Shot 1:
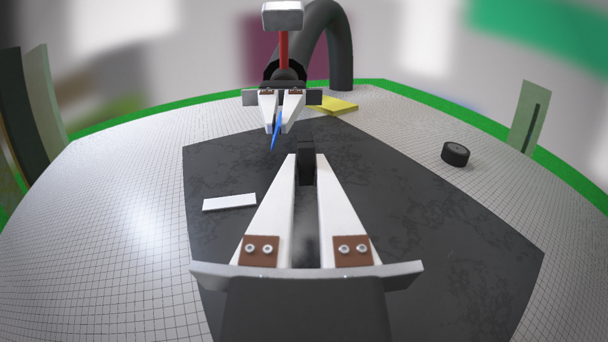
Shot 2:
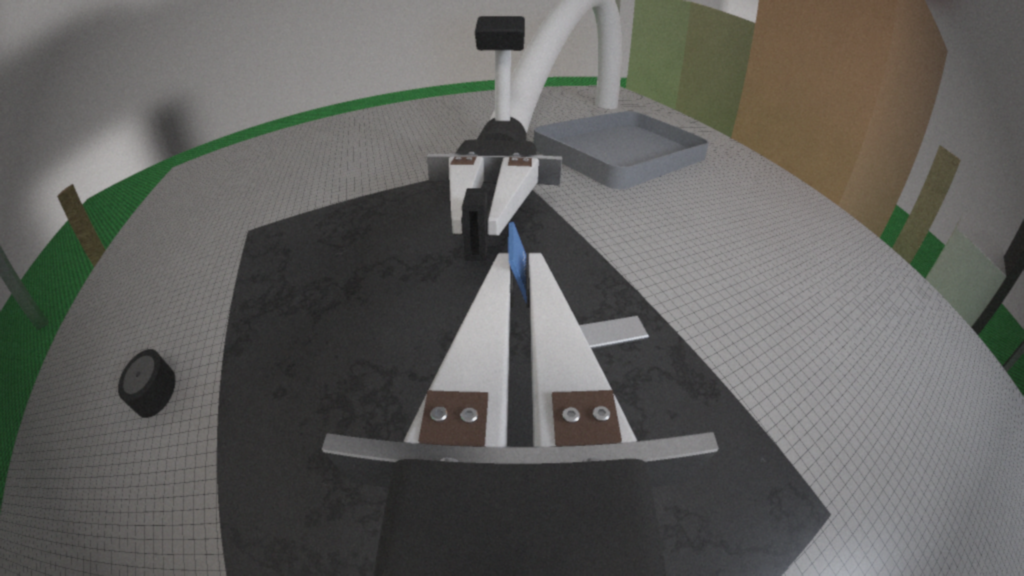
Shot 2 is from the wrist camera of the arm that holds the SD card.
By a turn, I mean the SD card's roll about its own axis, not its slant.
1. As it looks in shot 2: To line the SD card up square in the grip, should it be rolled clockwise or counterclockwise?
clockwise
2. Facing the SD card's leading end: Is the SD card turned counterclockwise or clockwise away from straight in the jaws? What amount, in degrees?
clockwise, 17.9°
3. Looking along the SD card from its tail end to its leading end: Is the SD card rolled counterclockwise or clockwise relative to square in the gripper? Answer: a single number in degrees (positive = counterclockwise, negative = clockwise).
17.9
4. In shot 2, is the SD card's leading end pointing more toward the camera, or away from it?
away
